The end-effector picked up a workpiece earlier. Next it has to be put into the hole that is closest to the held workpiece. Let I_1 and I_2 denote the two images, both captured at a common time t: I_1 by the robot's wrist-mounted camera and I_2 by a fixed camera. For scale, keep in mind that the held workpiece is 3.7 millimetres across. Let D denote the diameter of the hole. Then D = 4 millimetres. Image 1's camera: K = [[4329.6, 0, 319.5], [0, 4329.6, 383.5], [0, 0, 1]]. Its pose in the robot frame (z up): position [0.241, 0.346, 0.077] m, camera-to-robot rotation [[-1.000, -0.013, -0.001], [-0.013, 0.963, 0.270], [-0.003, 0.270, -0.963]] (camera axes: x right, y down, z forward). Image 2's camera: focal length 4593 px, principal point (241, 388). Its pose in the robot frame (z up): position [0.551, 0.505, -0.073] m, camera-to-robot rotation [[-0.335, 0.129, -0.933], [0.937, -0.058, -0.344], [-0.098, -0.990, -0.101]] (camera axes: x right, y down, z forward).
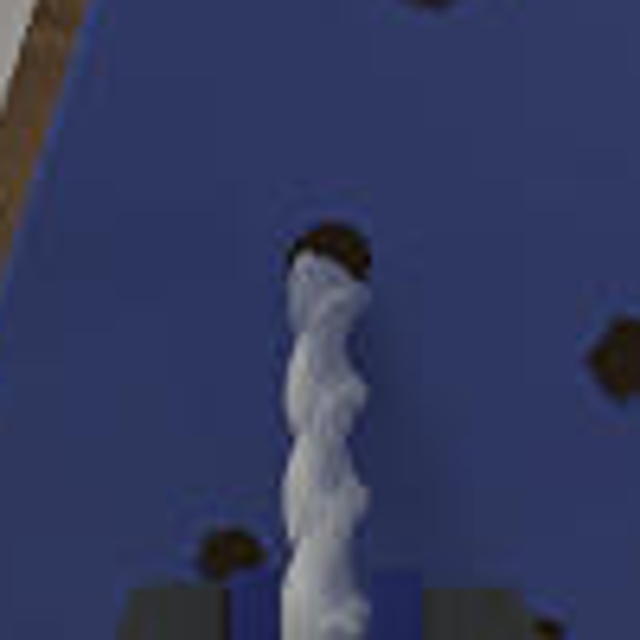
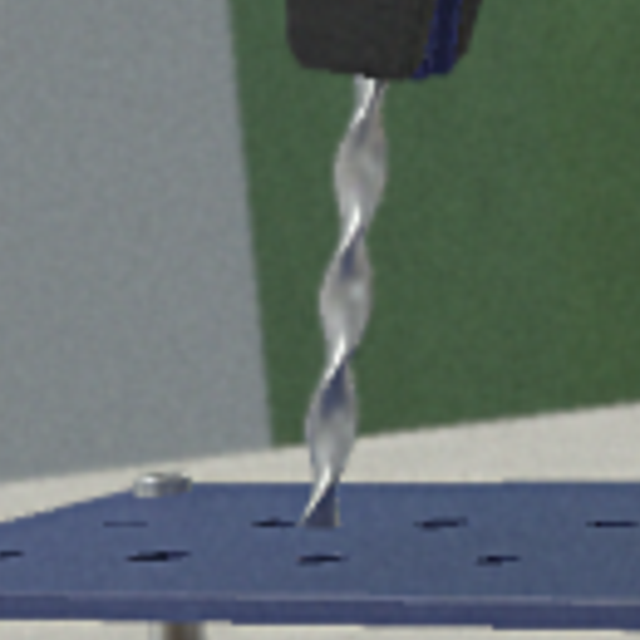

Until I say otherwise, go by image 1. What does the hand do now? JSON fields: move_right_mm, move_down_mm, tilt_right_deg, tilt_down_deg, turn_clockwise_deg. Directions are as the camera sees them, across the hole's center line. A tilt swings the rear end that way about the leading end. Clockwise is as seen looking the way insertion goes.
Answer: {"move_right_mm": 0.1, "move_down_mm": 0.0, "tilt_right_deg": 0, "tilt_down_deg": -13, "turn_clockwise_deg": 0}
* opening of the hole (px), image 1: (330, 266)
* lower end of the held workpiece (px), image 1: (328, 278)
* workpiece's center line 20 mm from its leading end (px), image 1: (327, 492)
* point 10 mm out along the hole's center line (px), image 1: (330, 320)
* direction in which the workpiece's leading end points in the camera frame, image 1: [0.00, -0.47, 0.88]
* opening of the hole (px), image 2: (323, 558)
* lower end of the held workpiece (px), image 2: (320, 526)
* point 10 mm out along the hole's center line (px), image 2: (310, 421)
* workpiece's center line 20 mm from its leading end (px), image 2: (351, 253)
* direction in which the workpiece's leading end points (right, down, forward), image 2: [-0.11, 0.98, 0.17]
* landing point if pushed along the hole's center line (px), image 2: (323, 558)
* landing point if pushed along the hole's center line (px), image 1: (328, 266)
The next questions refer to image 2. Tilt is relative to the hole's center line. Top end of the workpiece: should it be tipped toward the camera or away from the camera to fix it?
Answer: away
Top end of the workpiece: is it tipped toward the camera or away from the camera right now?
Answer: toward
